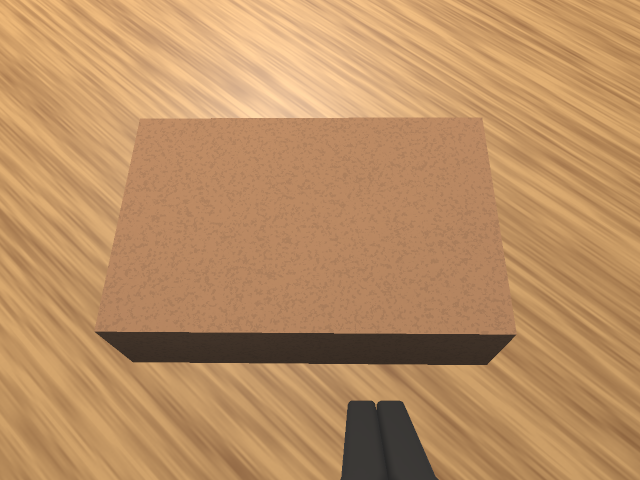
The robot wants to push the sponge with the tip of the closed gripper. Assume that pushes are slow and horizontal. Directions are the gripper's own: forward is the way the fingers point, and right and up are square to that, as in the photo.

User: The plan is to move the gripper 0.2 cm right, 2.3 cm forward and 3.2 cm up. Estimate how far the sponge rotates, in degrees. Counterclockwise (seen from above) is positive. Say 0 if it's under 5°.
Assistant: 16

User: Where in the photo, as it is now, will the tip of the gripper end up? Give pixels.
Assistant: (378, 281)

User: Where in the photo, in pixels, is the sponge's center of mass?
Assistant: (308, 238)

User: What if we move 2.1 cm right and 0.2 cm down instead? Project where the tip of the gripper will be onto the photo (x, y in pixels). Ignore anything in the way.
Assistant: (465, 444)

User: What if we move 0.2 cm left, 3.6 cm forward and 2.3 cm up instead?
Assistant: (358, 303)
